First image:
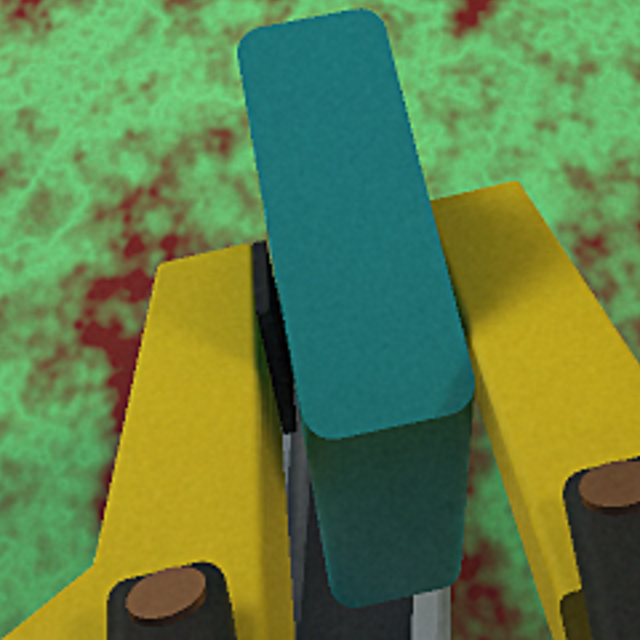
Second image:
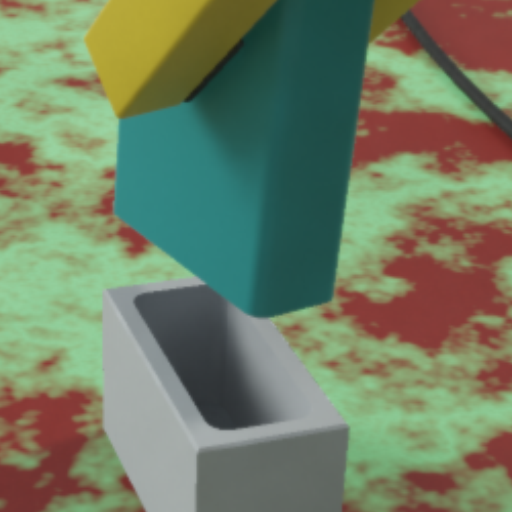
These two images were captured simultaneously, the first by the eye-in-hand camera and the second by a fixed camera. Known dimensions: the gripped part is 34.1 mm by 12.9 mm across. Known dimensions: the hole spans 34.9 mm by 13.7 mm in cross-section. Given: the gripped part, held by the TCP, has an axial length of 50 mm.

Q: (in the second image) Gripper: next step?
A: Swing the gripped part's upper end 3 degrees left, pivoting on its lower end. Twist it 15 degrees clockwise, as seen from its upper end. Move the gripped part 6.5 mm towards the camera. Then guide it straight in.

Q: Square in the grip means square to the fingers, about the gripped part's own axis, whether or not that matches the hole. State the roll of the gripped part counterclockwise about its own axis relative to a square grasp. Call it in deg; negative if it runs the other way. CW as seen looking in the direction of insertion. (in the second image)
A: 0

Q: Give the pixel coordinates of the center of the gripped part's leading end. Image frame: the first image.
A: (363, 413)

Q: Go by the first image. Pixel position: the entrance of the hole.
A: (350, 510)

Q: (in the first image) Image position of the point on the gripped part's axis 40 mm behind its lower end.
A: (350, 254)

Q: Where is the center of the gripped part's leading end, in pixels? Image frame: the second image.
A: (219, 252)

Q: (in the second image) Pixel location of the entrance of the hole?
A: (218, 351)

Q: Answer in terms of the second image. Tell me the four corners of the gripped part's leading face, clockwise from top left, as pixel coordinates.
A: (106, 208), (187, 192), (341, 299), (255, 321)

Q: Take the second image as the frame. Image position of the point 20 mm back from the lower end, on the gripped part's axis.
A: (233, 103)

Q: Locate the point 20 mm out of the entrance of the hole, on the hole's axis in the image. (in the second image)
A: (224, 210)

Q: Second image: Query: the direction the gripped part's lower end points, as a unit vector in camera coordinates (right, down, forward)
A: [-0.08, 0.84, 0.54]

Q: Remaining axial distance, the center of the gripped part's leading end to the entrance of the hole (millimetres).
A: 10.9 mm

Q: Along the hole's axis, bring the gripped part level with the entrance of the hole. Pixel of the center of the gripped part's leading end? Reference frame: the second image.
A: (216, 326)

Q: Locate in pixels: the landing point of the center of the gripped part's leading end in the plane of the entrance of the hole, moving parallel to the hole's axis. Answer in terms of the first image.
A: (371, 447)
